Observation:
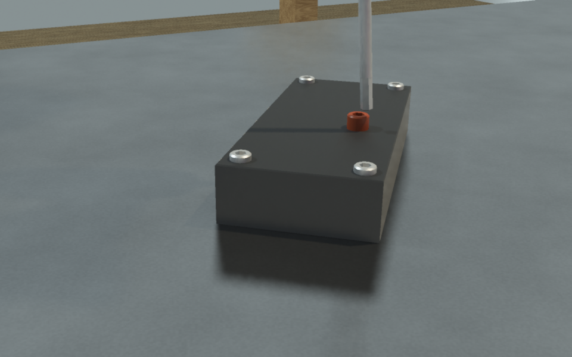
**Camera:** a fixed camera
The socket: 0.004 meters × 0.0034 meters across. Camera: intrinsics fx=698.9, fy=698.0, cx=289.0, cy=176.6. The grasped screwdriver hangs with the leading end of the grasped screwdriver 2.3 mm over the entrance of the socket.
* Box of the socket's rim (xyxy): [352, 112, 364, 116]
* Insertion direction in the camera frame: [-0.02, 0.93, 0.38]
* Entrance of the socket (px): [358, 114]
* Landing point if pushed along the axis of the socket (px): [366, 116]
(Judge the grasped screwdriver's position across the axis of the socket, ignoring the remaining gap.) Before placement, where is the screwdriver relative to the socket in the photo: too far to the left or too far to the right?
It's too far to the right.
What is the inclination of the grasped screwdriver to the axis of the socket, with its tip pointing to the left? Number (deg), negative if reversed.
-4
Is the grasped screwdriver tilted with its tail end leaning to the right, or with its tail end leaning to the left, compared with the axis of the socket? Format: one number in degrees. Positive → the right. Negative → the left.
-4
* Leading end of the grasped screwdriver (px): [366, 109]
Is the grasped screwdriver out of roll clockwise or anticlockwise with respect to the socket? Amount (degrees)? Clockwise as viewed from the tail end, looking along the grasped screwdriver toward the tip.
Unclear from this view: probably between 4° clockwise and 34° anticlockwise. I'd look again from closer, or from another side.
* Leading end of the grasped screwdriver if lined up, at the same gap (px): [358, 106]
